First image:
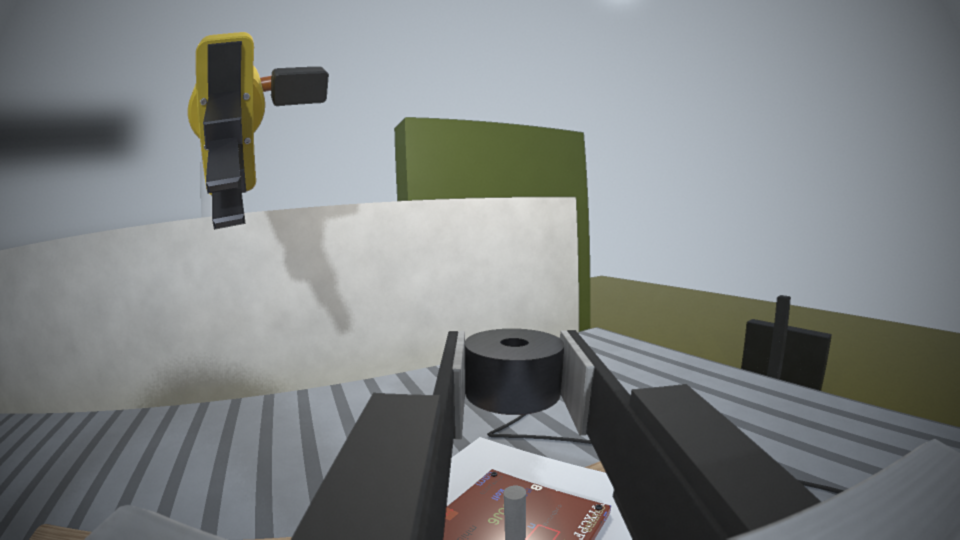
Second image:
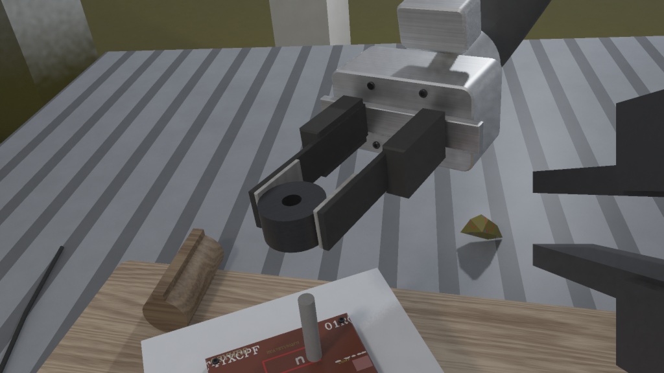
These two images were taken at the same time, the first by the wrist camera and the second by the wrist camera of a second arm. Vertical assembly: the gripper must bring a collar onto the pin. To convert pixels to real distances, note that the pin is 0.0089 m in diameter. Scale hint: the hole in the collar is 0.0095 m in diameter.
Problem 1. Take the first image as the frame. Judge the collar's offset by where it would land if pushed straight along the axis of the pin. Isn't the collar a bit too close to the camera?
Yes

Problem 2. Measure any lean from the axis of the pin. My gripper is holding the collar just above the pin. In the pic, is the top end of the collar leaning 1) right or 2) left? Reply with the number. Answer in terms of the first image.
1
